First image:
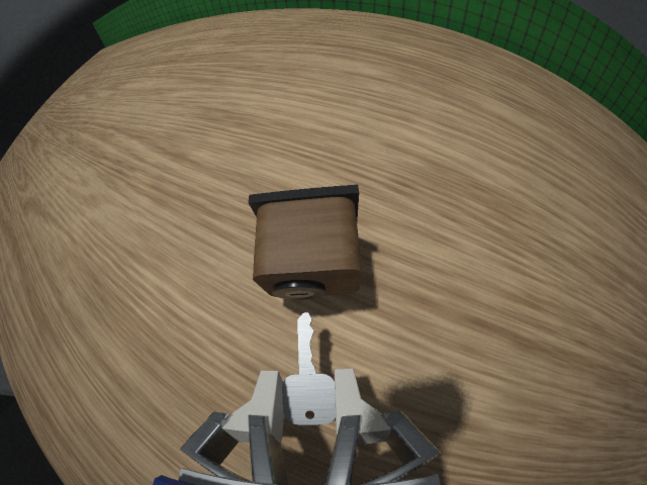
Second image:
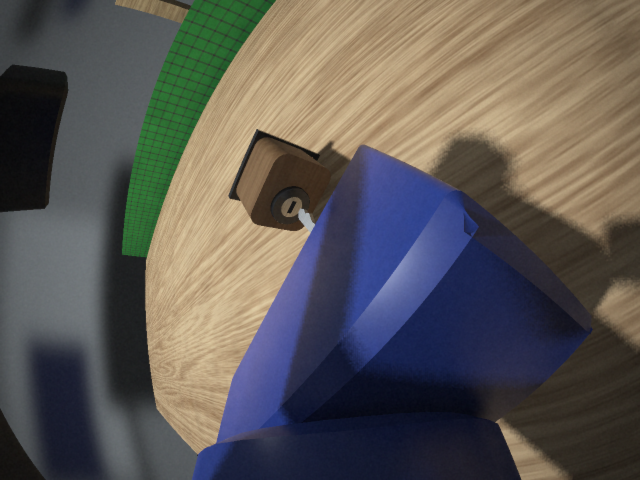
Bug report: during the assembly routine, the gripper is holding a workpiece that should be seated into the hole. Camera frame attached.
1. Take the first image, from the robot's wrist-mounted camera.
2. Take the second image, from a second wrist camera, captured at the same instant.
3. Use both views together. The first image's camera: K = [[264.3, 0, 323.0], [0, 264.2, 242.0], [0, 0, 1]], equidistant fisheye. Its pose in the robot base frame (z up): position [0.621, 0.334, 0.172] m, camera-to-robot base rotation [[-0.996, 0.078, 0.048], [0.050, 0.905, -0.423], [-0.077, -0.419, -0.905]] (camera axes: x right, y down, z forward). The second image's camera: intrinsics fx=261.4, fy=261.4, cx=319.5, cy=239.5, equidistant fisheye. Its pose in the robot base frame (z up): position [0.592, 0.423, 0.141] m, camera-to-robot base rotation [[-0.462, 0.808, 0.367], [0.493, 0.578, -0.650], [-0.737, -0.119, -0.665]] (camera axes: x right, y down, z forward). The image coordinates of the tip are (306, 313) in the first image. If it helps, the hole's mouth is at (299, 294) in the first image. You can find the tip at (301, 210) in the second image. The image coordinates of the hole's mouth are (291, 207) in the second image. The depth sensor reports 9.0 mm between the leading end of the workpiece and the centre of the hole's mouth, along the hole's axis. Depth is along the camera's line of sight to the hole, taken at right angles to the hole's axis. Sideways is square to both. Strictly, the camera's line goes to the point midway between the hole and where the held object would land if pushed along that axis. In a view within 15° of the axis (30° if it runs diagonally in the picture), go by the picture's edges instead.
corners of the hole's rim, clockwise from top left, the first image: (289, 294), (307, 293), (308, 294), (291, 295)
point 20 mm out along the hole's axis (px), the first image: (300, 337)
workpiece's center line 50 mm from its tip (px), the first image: (310, 423)
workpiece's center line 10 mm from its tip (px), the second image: (309, 220)
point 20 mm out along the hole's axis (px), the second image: (307, 225)
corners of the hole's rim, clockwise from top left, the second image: (292, 200), (296, 201), (290, 213), (286, 212)
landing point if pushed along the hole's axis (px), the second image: (294, 202)
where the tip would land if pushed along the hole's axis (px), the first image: (305, 294)

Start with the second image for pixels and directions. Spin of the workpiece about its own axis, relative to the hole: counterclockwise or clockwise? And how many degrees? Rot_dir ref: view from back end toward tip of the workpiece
0 deg

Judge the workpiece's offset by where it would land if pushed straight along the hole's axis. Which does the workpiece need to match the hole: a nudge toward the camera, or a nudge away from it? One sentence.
It needs a nudge away from the camera.
